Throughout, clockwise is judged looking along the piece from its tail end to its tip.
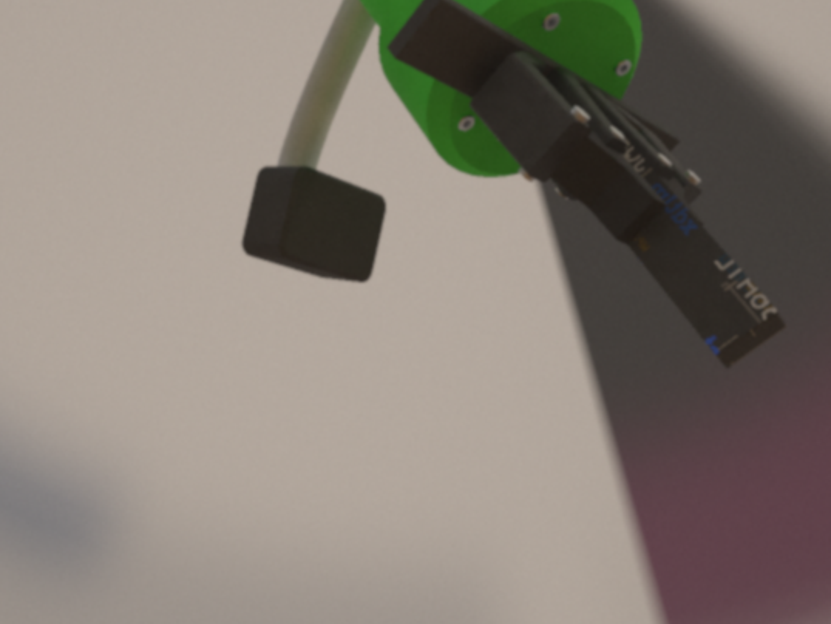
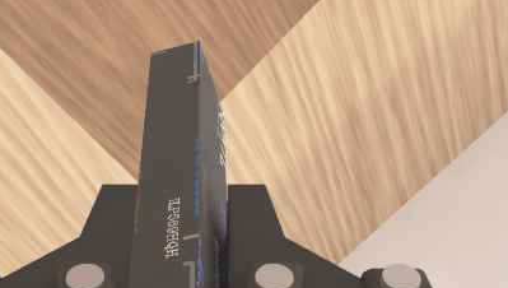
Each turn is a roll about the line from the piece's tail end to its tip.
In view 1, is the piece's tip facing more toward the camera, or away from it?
Toward

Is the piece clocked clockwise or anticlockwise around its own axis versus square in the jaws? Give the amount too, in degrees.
16° anticlockwise
